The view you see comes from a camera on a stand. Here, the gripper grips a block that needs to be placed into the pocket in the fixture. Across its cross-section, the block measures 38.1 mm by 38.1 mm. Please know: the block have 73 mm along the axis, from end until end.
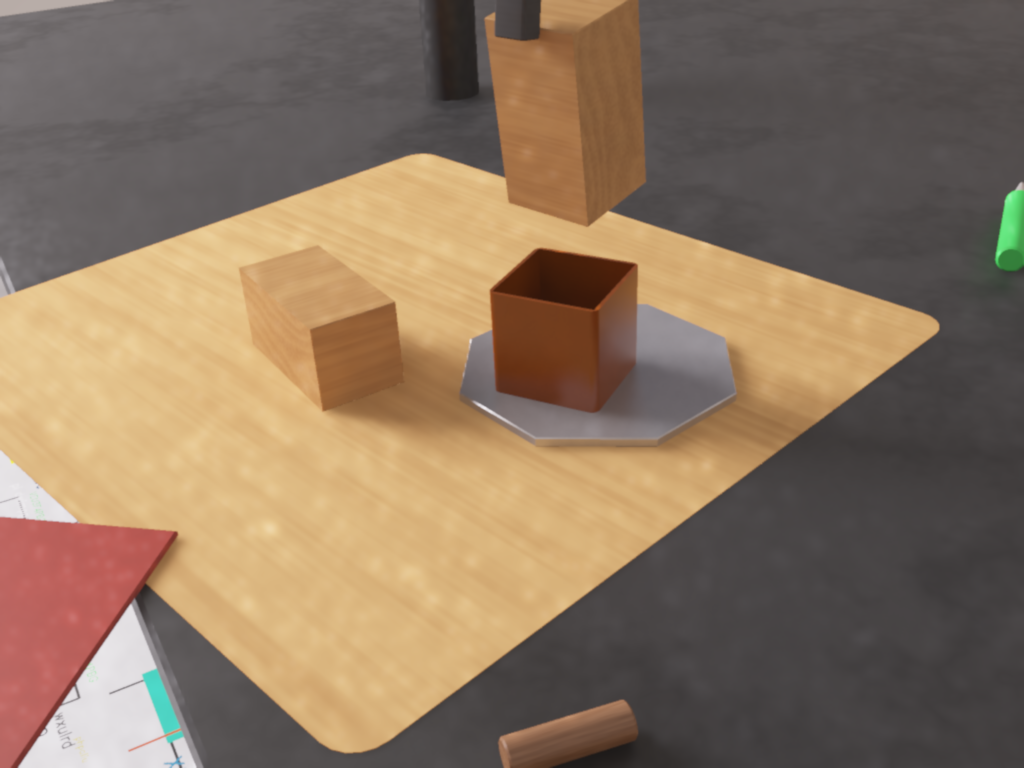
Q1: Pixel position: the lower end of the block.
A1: (577, 193)
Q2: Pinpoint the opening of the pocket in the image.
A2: (564, 277)
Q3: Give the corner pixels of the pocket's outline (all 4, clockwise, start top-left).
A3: (491, 291), (539, 248), (635, 264), (594, 310)
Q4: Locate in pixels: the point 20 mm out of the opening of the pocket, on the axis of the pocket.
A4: (563, 230)
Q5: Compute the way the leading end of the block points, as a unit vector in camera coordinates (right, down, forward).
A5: [0.11, 0.77, 0.63]
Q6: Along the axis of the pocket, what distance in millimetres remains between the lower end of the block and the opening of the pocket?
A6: 30.6 mm
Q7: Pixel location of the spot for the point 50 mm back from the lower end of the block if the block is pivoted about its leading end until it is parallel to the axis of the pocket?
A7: (575, 63)
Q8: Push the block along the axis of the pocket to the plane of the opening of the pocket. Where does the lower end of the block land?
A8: (578, 265)
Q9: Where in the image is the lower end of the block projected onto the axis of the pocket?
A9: (563, 204)
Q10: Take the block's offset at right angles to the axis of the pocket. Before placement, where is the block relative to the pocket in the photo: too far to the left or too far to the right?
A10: It's too far to the right.
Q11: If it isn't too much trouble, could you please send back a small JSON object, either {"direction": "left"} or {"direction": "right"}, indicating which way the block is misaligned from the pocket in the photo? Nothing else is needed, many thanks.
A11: {"direction": "right"}
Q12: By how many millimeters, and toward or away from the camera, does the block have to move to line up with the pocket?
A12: 11.3 mm toward the camera.
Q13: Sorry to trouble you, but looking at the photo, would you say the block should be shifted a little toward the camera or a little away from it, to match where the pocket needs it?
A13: toward
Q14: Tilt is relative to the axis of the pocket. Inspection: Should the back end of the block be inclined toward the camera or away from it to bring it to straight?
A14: The back end should be inclined 7.8° away from the camera.
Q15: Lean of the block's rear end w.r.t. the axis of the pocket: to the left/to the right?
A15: Left
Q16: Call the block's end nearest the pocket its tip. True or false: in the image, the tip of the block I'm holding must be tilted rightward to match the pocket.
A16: False
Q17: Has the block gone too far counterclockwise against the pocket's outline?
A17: No
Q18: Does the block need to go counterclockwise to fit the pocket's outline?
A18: Yes
